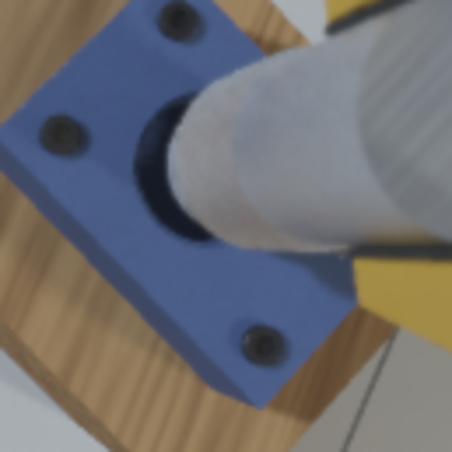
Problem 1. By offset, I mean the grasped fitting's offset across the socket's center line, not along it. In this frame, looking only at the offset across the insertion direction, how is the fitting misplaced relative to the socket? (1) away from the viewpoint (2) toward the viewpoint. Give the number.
1
